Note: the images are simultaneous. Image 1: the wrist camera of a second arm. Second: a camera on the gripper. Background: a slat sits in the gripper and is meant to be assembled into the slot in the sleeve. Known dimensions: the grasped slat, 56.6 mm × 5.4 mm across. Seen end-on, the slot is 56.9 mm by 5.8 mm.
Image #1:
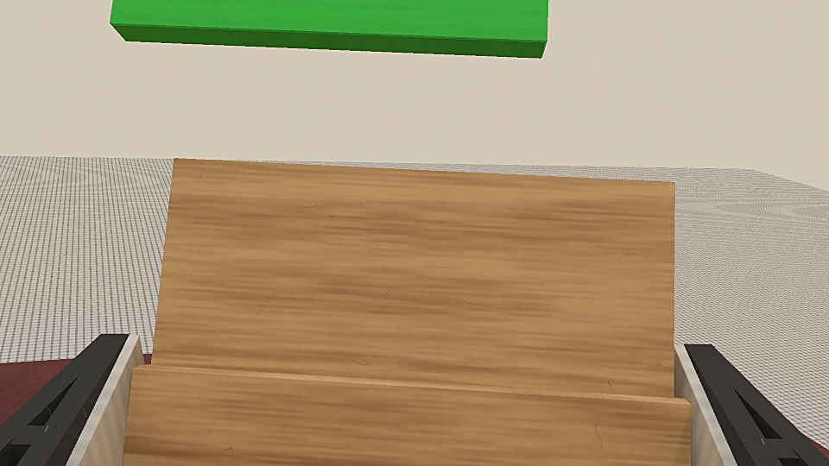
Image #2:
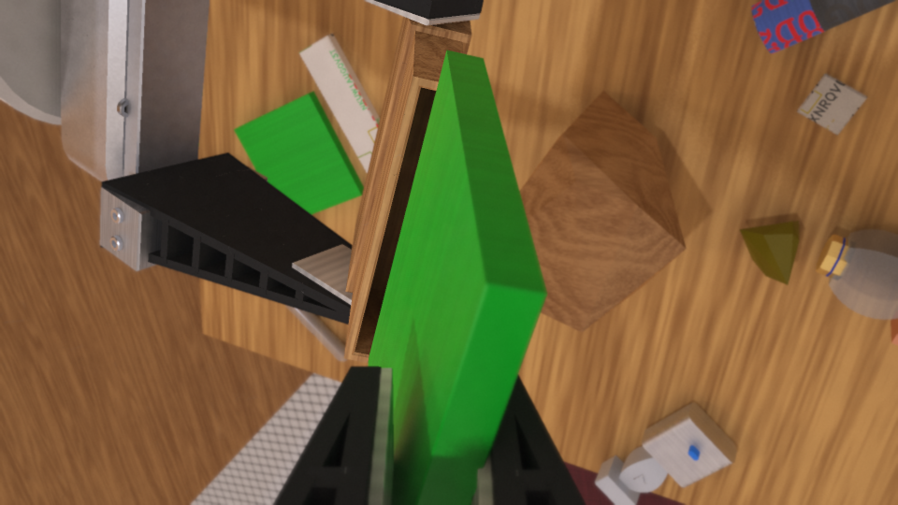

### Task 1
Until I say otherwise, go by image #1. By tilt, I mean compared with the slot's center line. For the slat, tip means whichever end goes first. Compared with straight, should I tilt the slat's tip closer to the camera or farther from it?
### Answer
Farther from the camera.

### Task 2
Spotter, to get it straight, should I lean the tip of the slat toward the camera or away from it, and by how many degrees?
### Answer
Away from the camera, 2°

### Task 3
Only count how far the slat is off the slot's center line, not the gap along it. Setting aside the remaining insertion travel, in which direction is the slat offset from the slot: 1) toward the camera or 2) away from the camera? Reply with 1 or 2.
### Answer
2

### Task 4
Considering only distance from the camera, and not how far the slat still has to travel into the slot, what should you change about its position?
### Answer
Move it closer to the camera

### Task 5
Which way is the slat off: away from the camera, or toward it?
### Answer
away

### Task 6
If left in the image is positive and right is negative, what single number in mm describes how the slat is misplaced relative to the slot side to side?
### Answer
+13.2 mm
